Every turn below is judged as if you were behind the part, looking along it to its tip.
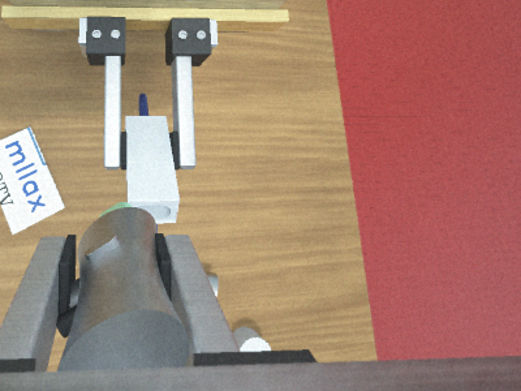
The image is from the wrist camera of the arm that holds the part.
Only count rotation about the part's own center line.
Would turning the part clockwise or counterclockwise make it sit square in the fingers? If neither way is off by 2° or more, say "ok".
clockwise
